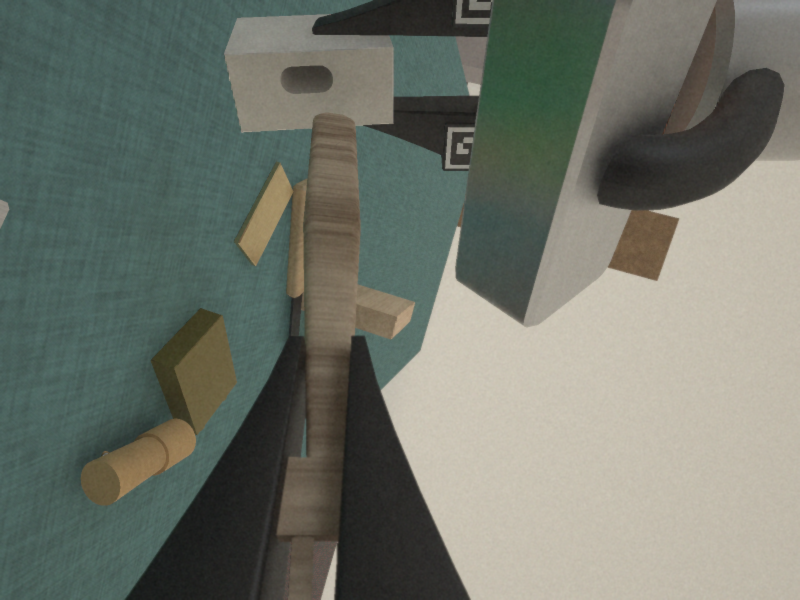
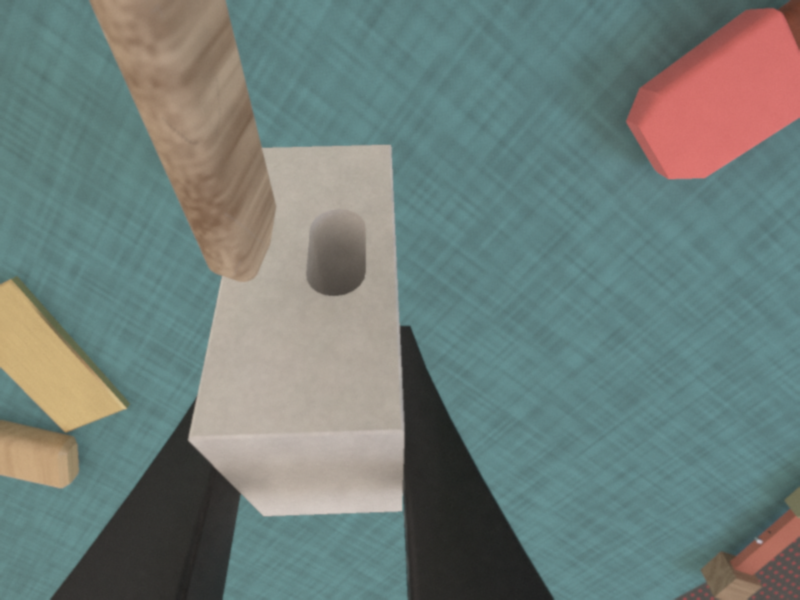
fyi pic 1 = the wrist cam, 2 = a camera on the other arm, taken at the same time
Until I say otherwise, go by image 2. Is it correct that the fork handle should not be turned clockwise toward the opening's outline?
Yes

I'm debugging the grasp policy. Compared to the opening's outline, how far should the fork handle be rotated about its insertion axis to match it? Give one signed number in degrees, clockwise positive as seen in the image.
-11°

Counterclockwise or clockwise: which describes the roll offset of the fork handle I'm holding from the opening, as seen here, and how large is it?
Clockwise, 11°.

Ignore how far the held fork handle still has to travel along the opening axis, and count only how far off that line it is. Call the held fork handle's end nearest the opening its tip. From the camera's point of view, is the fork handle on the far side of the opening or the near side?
The near side

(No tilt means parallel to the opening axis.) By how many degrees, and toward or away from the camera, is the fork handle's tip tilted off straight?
2 degrees, toward the camera.

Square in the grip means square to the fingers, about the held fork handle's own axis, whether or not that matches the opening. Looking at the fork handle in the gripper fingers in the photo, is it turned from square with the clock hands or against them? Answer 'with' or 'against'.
with

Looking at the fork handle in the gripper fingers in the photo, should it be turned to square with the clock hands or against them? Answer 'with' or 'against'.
against

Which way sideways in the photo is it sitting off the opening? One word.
left
